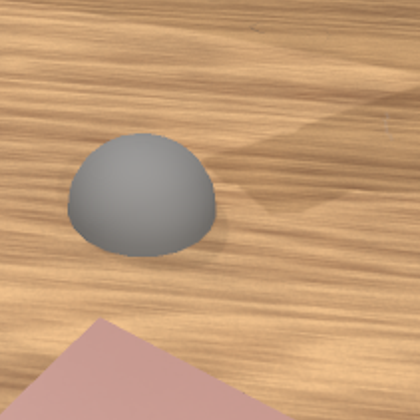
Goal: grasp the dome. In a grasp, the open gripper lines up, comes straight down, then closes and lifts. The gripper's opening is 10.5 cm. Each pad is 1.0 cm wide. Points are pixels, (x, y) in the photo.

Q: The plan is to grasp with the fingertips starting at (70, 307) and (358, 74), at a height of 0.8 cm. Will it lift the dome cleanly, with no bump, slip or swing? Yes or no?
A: No
